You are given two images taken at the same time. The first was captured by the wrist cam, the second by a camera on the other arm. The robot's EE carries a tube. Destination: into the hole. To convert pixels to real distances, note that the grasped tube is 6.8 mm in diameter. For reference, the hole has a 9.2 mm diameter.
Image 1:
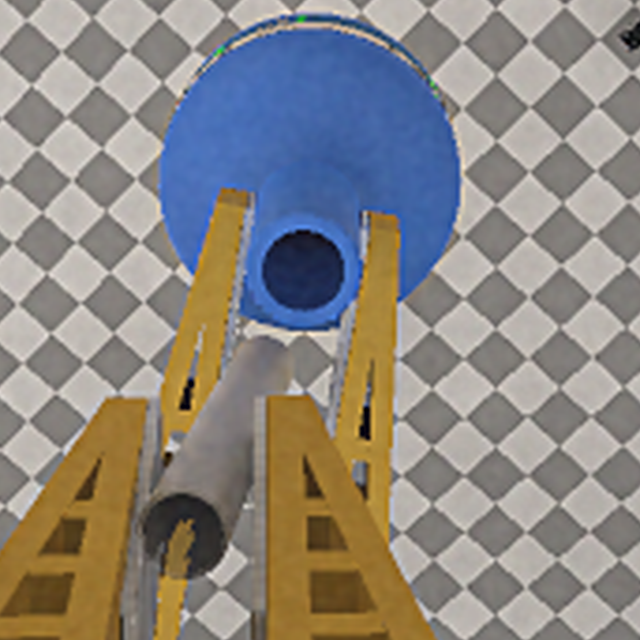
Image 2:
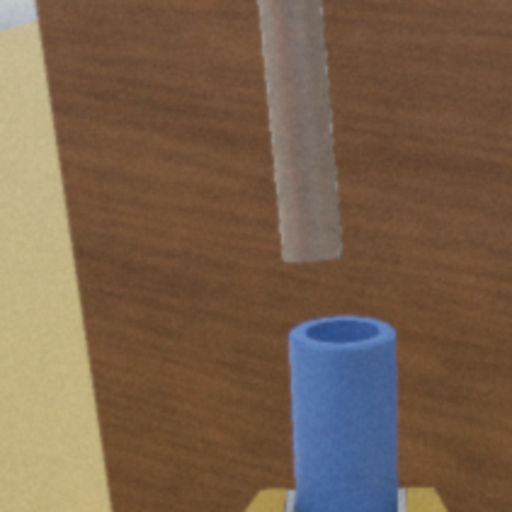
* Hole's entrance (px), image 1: (303, 270)
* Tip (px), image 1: (263, 366)
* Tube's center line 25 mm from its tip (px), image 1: (243, 408)
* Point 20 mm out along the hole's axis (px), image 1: (300, 317)
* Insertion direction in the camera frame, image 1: [0.04, -0.28, 0.96]
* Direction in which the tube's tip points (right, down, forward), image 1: [0.08, -0.17, 0.98]
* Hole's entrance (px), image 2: (342, 331)
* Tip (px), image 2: (313, 257)
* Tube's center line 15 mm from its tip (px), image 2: (300, 121)
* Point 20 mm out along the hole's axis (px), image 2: (337, 166)
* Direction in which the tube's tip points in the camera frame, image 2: [0.08, 0.95, 0.30]
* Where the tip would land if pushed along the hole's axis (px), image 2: (316, 353)
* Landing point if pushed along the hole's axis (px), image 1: (266, 338)
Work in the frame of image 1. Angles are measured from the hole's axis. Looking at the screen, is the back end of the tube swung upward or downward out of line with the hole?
upward
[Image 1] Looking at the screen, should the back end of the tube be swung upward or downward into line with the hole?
downward
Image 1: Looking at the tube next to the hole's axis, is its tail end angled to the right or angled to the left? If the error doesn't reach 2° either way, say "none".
Left
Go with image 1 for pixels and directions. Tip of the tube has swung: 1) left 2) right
2
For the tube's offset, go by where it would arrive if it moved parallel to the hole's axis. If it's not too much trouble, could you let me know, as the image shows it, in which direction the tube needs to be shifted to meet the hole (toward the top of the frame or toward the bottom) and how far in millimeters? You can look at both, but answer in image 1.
Toward the top of the frame, 8 mm
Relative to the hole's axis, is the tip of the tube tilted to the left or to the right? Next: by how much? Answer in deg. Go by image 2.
3° right
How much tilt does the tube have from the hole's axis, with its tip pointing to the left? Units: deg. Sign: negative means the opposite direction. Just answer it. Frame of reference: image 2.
-3
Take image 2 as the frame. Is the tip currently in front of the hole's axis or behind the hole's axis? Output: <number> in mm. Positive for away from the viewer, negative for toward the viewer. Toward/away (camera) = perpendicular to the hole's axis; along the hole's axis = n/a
-8
